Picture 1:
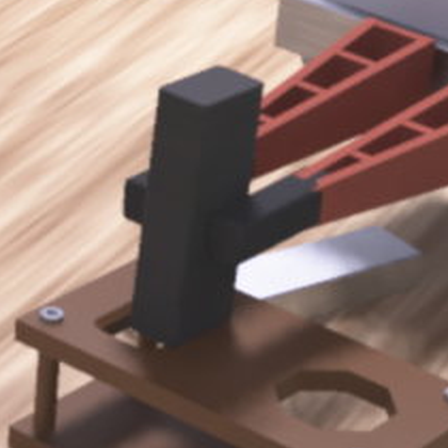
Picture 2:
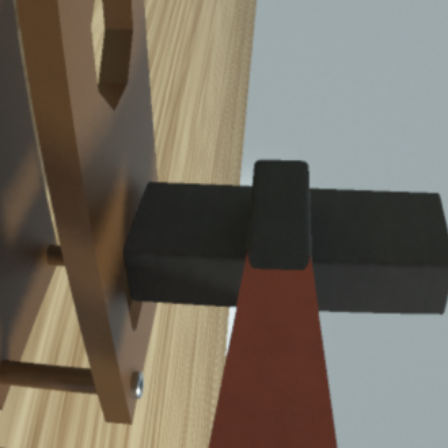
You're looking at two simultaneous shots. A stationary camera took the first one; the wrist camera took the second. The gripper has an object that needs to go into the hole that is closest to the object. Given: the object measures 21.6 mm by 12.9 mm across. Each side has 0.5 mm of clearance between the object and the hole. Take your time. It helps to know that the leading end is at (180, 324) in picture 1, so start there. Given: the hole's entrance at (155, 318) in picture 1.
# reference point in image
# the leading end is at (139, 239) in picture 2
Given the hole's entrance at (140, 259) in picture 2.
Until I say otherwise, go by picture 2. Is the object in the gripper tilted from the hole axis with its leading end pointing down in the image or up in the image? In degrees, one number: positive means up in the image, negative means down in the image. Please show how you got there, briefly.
Leading end at (139, 239)
50 mm back along its center line: (410, 251)
If it were straight, that would be at (408, 247)
The difference has a component of 3.4 px down in the image
At about 5.41 px/mm, that's 3.4 / 5.41 = 0.6 mm
Its tail end leans asin(0.6 / 50) = 1° that way, so its leading end points up in the image
Answer: 1
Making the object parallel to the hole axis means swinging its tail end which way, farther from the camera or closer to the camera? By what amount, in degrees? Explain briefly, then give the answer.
Leading end at (139, 239)
50 mm back along its center line: (410, 251)
If it were straight, that would be at (408, 247)
The difference has a component of 2.0 px closer to the camera
At about 1.05 px/mm, that's 2.0 / 1.05 = 1.9 mm
Its tail end leans asin(1.9 / 50) = 2° that way, so its leading end points farther from the camera
Answer: Farther, 2°
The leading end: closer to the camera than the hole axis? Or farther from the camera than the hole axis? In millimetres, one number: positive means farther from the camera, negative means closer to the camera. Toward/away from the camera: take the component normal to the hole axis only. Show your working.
Picture 2: leading end at (139, 239), hole at (140, 259)
Picture 1: leading end at (180, 324), hole at (155, 318)
Let g be the gap along the axis, d the offset away from picture 2's camera, and s the offset downward in picture 2
s ≈ -3.9 mm
In picture 2 it looks -0.3 mm out along the axis: 0.98 g + 0.2 d = -0.3
In picture 1 it looks 5.3 mm across the axis (right is positive): -0.97 d - 0.23 s = 5.3
Solving: g = 0.6 mm, d = -4.5 mm
Answer: -4.5
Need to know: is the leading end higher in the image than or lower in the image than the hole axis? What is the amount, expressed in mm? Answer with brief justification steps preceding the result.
Leading end at (139, 239), hole at (140, 259)
Gap along the axis ≈ 0.6 mm
Pushed straight in, it lands at (136, 239)
Its miss has a component of 20.4 px up in the image
Scale that way ≈ 5.26 px/mm
Offset = 20.4 / 5.26 = 3.9 mm
Answer: Higher, 3.9 mm
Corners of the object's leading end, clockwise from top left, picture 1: (125, 328), (187, 298), (233, 320), (172, 350)
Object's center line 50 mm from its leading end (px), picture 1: (208, 111)
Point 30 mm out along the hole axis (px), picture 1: (166, 193)
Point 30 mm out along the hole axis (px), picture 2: (296, 266)
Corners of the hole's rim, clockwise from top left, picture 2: (147, 196), (153, 249), (134, 327), (125, 272)
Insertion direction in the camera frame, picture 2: [-1.00, -0.03, 0.00]
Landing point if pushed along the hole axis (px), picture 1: (179, 326)
